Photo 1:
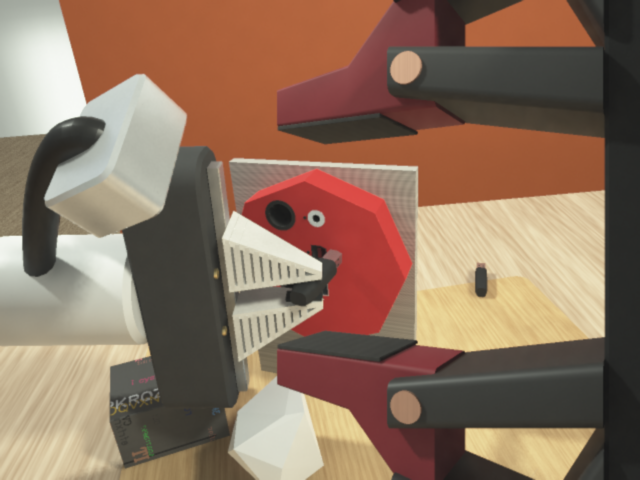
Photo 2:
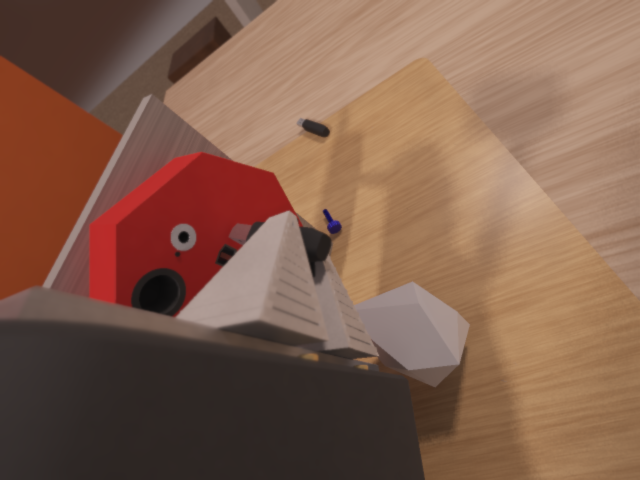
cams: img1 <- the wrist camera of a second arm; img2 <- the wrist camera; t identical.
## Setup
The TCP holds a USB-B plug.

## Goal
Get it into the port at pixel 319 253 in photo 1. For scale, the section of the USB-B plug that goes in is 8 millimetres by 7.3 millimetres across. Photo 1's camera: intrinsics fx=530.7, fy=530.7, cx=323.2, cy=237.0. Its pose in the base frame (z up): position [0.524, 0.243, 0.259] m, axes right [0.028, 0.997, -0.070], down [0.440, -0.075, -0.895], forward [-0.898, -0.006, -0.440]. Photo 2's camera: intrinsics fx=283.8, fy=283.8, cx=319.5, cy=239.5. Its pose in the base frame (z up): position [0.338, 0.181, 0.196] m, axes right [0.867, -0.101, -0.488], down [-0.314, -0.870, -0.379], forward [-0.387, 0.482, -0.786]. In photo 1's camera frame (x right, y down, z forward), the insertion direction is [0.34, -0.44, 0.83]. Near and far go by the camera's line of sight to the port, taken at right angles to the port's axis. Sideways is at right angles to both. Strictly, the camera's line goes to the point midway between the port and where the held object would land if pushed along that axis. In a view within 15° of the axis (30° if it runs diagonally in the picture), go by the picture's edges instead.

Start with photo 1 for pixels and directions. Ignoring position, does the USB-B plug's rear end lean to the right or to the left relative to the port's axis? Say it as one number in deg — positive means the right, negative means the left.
-5
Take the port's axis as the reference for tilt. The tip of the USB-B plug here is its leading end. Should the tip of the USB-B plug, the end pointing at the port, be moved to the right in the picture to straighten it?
No
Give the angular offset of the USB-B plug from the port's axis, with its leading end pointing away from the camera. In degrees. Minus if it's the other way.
-3
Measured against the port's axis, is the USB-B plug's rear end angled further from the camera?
Yes
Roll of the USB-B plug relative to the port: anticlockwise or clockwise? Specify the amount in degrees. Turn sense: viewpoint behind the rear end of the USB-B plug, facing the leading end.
Clockwise, 2 degrees
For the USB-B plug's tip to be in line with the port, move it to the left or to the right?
Left
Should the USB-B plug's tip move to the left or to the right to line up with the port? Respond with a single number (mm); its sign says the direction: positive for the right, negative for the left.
-9
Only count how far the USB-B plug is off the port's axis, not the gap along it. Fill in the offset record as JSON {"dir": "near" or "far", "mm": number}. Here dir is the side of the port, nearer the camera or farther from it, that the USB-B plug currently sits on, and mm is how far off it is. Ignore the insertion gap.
{"dir": "near", "mm": 6}
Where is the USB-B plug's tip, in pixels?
(336, 256)
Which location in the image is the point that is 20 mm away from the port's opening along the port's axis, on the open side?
(306, 270)
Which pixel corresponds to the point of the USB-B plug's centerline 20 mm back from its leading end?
(321, 273)
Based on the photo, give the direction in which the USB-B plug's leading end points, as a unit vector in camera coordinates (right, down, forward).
[0.43, -0.43, 0.80]
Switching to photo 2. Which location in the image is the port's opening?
(227, 256)
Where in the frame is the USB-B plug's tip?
(237, 233)
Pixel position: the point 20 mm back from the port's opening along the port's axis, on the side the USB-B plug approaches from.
(261, 259)
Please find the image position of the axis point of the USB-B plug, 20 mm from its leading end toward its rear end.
(270, 238)
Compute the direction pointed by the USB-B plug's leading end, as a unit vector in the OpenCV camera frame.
[-0.82, -0.12, 0.56]
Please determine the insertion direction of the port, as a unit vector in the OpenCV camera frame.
[-0.84, -0.02, 0.54]
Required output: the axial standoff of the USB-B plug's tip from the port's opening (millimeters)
2 mm
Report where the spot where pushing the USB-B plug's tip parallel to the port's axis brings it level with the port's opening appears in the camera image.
(235, 233)
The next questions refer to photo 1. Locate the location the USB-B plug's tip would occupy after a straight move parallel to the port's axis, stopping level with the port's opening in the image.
(337, 255)
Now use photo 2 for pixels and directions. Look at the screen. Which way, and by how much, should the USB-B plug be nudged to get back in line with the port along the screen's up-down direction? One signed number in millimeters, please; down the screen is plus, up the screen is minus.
+10 mm
